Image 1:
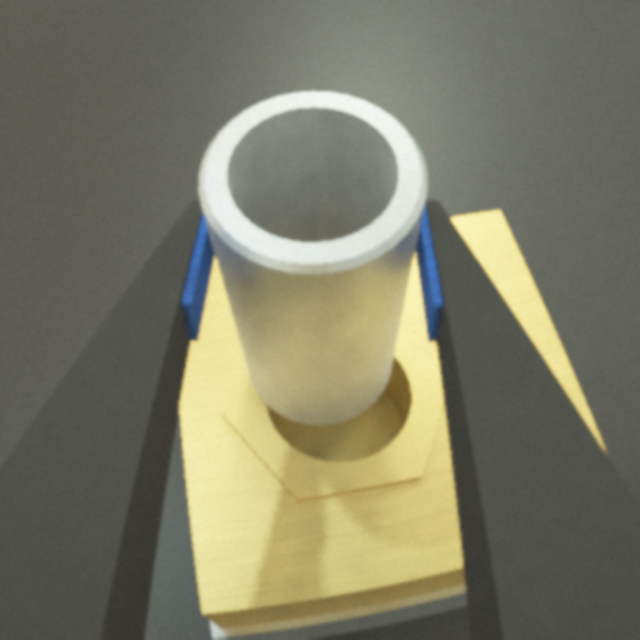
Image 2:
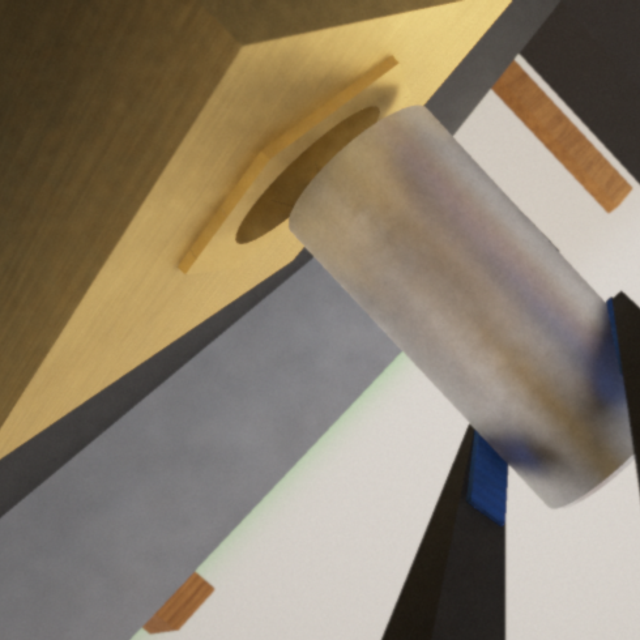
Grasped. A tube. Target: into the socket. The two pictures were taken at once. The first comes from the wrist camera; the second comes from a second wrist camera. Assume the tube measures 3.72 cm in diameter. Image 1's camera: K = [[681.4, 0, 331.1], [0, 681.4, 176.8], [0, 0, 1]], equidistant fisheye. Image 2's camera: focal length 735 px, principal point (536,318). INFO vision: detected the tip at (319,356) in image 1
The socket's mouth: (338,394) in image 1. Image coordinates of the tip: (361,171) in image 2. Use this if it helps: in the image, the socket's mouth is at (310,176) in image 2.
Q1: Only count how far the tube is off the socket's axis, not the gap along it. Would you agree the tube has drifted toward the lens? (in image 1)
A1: No
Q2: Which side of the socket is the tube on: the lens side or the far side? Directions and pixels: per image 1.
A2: the far side
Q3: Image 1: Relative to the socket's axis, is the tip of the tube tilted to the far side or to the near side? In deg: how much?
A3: 7 degrees to the far side
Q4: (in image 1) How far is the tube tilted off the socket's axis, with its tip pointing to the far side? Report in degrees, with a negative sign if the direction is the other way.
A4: 7
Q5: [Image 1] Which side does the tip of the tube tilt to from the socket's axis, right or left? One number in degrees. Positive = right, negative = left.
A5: 0
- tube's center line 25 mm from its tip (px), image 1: (318,313)
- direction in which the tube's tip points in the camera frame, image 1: [0.00, 0.61, 0.79]
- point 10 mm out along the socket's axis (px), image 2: (347,213)
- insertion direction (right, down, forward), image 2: [-0.69, -0.70, -0.15]
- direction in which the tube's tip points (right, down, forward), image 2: [-0.68, -0.73, -0.02]
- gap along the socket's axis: 5.1 mm
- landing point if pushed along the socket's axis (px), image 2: (342,153)
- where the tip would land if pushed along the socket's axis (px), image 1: (319,365)
